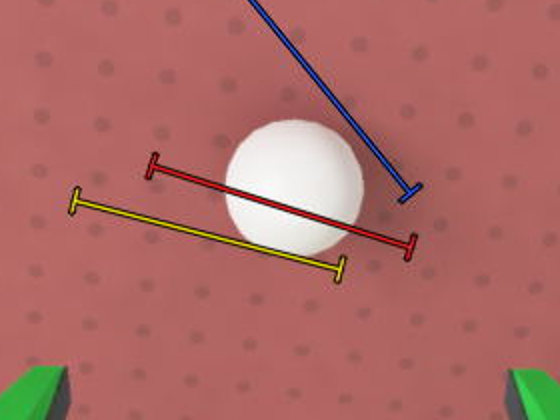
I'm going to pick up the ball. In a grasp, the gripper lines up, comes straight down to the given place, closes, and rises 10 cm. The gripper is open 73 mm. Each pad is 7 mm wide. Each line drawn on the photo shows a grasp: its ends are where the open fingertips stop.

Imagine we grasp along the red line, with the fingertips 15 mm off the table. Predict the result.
It's held firmly, and lifts cleanly.
